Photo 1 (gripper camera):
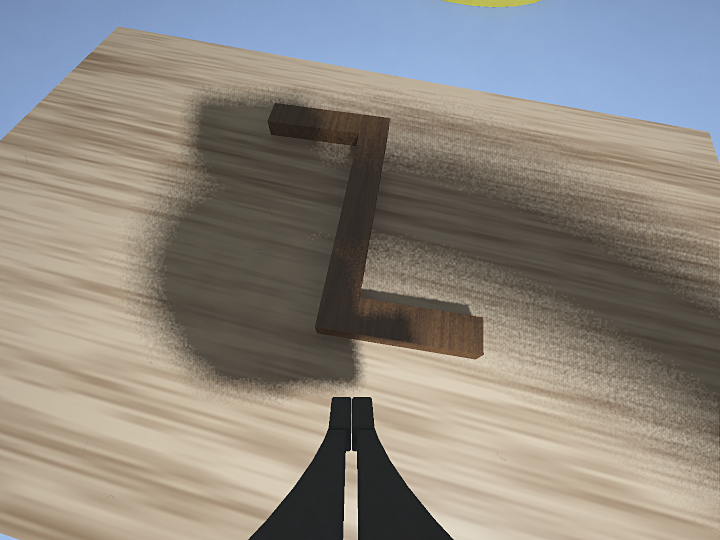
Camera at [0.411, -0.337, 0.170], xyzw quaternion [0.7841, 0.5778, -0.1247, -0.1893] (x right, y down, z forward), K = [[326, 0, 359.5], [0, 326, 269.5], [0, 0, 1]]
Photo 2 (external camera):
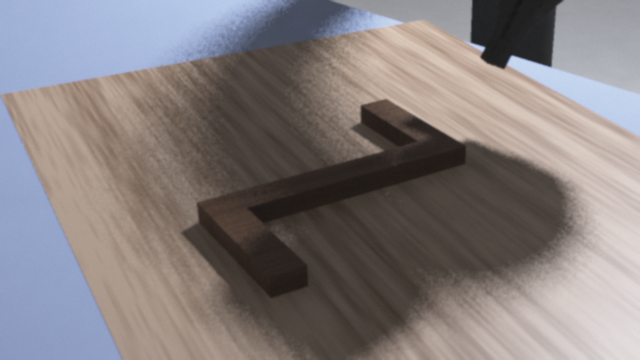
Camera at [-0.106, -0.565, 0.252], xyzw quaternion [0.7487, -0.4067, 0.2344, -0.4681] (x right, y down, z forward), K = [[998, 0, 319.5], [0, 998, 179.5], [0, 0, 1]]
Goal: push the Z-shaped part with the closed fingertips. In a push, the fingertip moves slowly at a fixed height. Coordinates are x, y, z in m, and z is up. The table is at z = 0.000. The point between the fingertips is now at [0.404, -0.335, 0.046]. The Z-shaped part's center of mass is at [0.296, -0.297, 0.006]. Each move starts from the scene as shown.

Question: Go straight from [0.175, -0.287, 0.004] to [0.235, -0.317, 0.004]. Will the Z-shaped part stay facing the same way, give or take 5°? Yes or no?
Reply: No

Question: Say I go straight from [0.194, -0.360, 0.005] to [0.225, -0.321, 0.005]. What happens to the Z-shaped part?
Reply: It slides along with almost no turn.

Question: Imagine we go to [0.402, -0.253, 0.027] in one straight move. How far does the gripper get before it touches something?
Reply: All the way

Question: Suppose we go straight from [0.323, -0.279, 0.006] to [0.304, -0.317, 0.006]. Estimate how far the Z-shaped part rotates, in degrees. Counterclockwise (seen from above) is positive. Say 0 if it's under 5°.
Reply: -15

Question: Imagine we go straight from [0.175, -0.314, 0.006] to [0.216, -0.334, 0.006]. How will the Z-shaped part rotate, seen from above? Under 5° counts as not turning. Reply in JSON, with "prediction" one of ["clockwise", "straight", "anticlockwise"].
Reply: {"prediction": "anticlockwise"}

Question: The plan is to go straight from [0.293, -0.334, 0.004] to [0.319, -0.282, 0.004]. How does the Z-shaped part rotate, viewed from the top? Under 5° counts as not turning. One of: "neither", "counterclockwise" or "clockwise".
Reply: counterclockwise

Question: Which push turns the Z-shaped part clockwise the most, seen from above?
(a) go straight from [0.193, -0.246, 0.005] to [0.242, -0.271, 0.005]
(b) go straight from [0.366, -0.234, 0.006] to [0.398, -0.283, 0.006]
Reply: (b)

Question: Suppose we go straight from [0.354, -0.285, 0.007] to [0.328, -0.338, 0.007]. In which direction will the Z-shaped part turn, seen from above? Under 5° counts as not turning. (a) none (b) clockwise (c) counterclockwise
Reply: b

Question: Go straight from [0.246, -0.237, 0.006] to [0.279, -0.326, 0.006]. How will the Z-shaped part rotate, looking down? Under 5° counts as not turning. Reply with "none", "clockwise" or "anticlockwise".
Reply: anticlockwise

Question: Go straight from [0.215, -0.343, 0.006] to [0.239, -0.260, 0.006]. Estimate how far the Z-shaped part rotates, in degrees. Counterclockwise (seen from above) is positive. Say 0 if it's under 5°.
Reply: -14

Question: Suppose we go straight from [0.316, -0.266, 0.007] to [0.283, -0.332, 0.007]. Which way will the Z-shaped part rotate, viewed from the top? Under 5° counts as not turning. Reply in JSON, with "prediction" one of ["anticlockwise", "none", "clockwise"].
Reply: {"prediction": "clockwise"}
